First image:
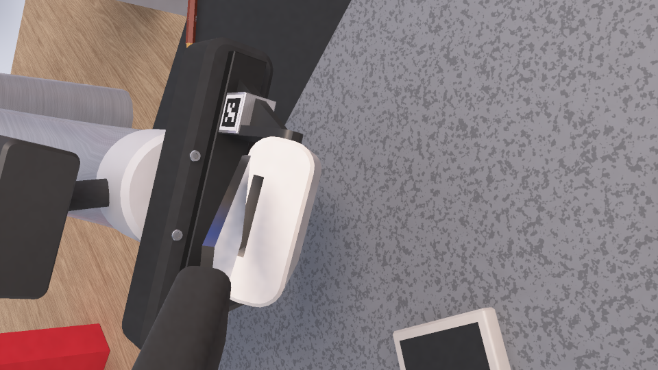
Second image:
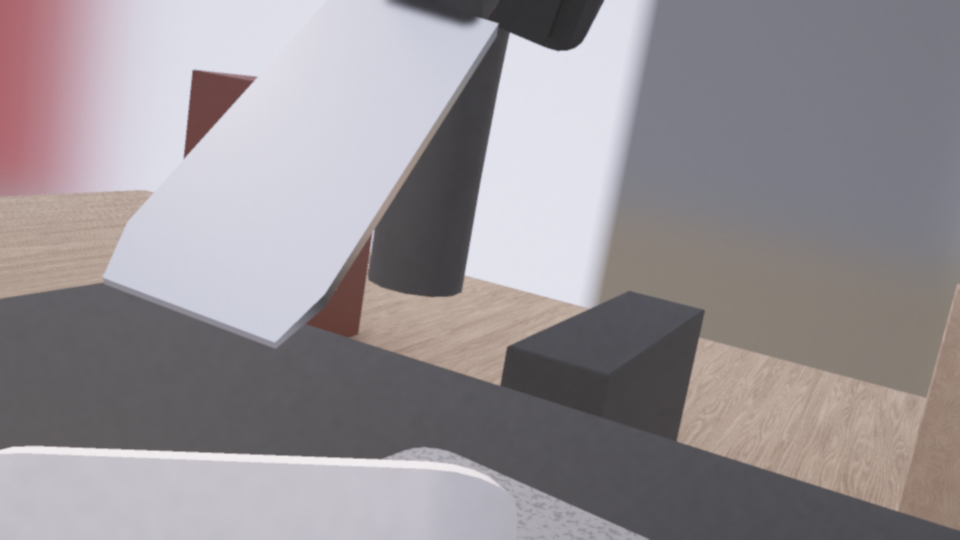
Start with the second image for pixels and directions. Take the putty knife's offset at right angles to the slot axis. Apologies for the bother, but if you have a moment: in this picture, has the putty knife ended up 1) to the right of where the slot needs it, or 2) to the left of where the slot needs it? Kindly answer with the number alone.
2

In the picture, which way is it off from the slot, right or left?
left

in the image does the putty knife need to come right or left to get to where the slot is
right

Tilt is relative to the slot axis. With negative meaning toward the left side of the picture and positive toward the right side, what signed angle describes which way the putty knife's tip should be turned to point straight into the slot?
+18°

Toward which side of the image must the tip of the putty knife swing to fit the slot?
Right
